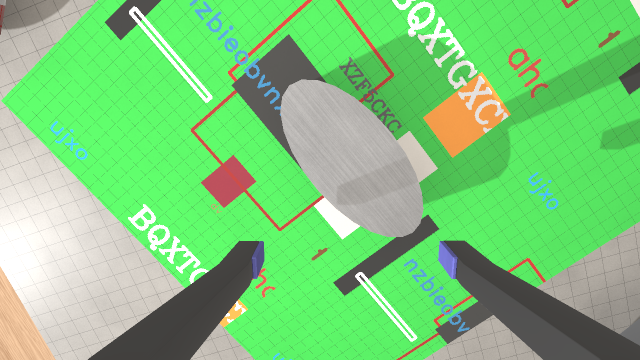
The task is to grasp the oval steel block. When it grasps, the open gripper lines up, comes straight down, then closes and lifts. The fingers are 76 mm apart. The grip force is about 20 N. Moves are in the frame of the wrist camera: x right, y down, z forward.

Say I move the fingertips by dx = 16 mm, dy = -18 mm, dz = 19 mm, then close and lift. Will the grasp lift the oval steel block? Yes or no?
No

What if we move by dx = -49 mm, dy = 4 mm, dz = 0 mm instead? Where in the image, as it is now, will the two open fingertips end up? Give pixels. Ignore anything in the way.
(153, 260) and (326, 260)

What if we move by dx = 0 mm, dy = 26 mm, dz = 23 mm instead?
(271, 292) and (422, 292)
